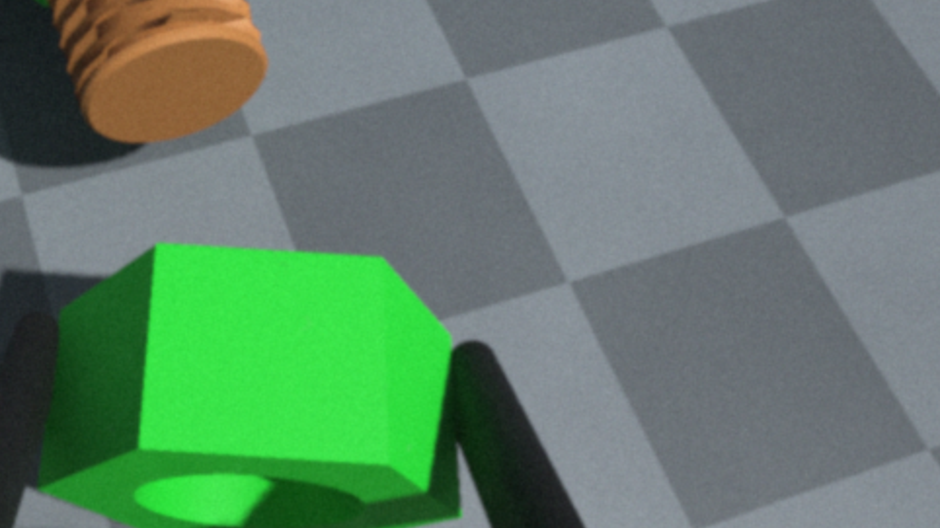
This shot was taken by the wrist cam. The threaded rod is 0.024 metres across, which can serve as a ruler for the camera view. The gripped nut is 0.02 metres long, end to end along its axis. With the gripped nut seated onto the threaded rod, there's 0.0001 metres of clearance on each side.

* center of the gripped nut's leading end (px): (255, 320)
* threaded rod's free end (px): (177, 93)
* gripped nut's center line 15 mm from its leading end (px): (250, 452)
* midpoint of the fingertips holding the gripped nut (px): (252, 362)
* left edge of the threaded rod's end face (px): (91, 122)
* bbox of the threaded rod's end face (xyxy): [88, 37, 264, 142]
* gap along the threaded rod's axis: 27.4 mm
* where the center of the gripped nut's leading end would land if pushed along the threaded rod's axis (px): (188, 119)
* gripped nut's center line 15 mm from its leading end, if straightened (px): (297, 448)

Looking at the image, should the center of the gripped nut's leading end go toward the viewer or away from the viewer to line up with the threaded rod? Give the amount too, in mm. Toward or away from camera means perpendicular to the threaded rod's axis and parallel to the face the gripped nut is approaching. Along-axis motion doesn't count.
7.0 mm toward

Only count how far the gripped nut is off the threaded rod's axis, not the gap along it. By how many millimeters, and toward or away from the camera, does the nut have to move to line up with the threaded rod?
7.0 mm toward the camera.

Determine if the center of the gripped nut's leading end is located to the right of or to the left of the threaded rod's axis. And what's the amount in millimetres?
0.3 mm right

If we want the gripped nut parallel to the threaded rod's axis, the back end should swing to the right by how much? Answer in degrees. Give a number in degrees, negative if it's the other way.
18.9

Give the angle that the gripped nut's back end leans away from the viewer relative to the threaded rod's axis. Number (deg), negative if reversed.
-5.6
